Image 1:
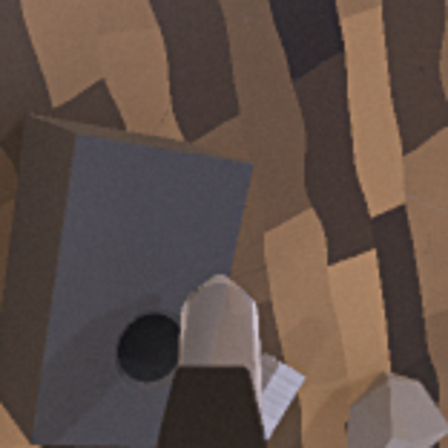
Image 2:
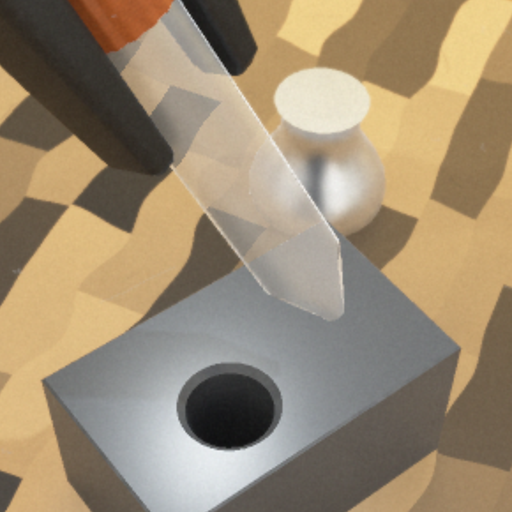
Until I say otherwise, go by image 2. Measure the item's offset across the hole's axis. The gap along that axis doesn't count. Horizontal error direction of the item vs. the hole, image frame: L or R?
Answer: R

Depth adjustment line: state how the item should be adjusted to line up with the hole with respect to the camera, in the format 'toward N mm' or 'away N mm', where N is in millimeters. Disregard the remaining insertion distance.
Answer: toward 9.5 mm

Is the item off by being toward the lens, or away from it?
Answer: Away from the lens, 9.5 mm.

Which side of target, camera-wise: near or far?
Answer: Far.

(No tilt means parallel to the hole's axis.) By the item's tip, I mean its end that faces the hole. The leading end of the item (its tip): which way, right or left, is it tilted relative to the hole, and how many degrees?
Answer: Right, 28.6°

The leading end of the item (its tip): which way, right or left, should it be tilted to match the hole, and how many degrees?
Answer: Left, 28.6°

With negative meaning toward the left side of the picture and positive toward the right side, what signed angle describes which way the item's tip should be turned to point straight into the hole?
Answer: -28.6°

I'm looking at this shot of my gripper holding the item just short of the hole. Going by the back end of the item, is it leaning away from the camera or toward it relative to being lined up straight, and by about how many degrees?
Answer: Away from the camera, 4.6°
